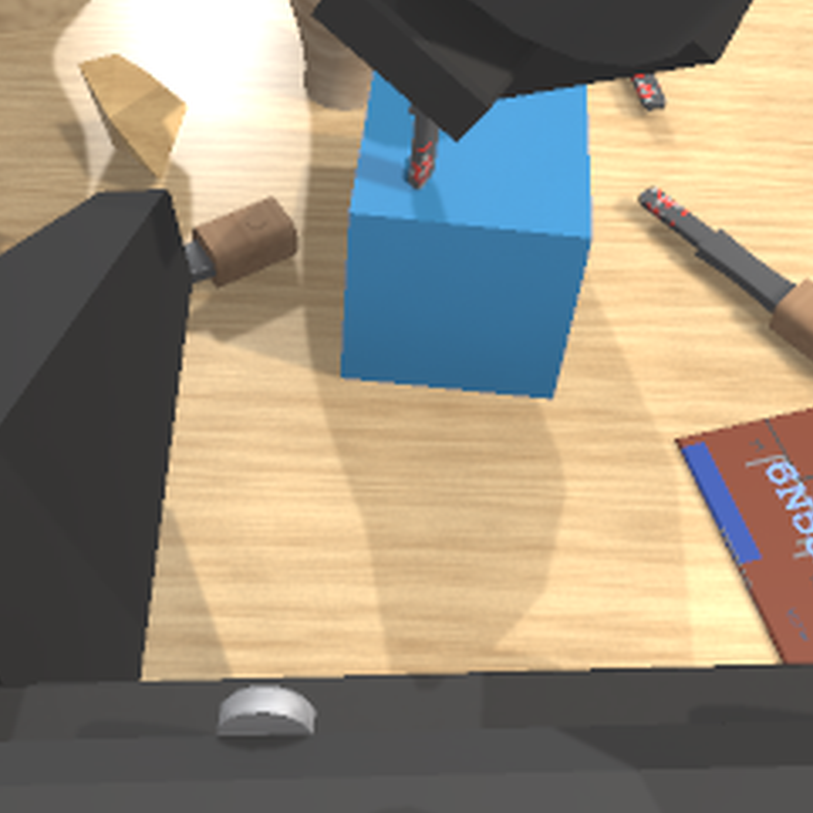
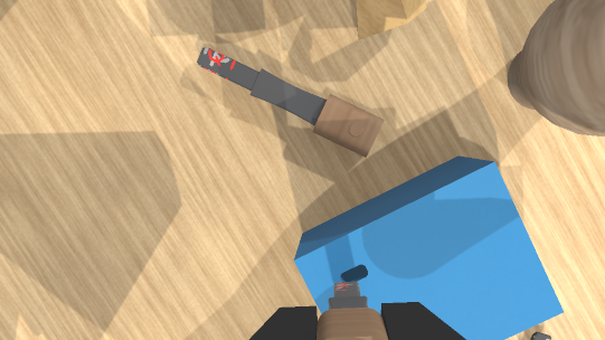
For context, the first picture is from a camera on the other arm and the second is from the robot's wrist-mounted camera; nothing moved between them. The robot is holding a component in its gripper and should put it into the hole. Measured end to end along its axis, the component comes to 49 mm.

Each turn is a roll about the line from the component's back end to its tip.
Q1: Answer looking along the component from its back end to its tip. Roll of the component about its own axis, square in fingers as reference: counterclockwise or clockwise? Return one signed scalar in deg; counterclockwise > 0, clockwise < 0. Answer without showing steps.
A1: 0
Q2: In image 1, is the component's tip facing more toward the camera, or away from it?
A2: away
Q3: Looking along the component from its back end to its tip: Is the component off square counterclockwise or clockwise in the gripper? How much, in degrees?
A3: 0 deg
